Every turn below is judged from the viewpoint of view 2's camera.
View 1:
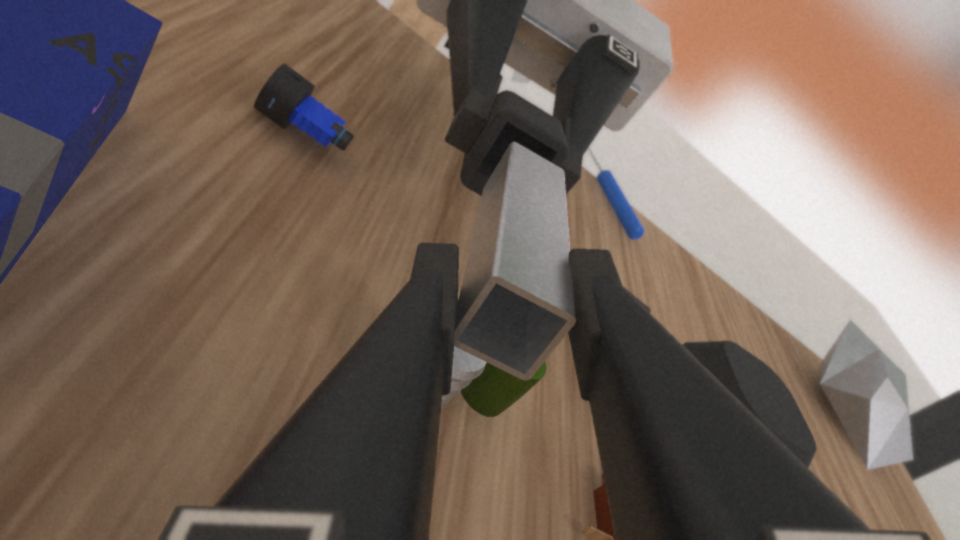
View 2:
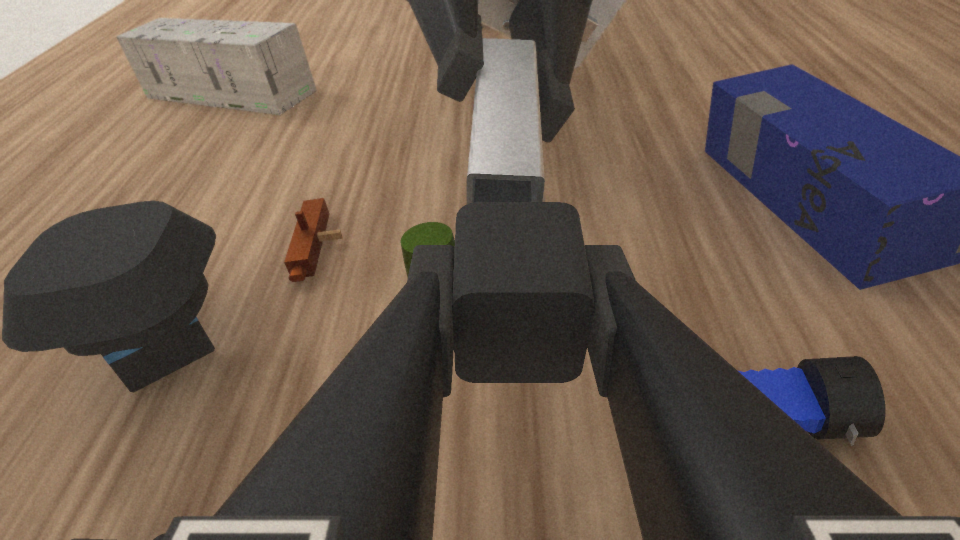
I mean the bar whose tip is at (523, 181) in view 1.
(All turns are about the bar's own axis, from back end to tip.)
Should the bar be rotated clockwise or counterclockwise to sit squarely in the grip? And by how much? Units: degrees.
27 degrees clockwise

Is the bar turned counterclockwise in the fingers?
yes
